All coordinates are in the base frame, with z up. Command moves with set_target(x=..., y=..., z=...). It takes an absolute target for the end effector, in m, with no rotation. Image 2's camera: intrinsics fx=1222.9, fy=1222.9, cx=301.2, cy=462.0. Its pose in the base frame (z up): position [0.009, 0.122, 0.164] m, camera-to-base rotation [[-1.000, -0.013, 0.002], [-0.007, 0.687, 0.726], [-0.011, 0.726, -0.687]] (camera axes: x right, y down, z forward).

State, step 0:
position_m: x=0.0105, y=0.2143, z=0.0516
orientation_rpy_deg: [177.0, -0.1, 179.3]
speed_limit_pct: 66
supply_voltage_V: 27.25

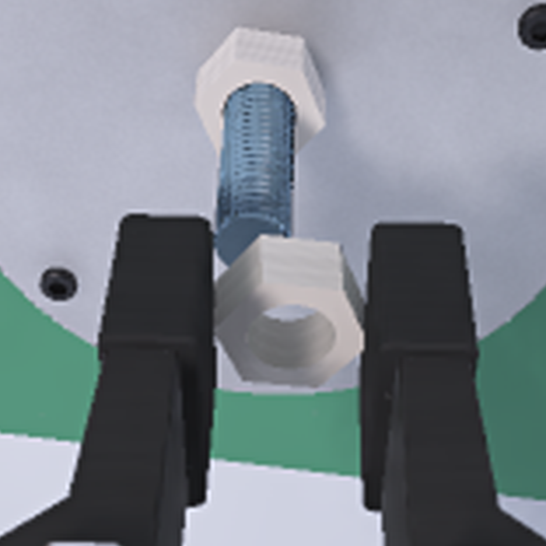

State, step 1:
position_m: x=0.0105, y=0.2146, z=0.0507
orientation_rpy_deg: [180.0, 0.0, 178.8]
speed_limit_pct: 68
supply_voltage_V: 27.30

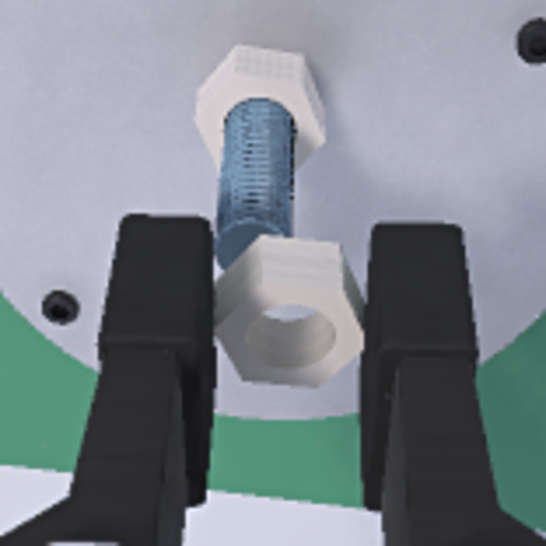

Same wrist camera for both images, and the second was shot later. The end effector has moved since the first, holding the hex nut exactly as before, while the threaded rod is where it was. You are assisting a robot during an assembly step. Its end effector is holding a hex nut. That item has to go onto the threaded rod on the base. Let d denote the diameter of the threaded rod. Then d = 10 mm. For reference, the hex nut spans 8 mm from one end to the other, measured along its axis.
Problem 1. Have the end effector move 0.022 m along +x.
set_target(x=0.0325, y=0.2146, z=0.0507)
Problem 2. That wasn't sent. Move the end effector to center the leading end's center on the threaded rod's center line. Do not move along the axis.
set_target(x=0.0152, y=0.2143, z=0.0507)
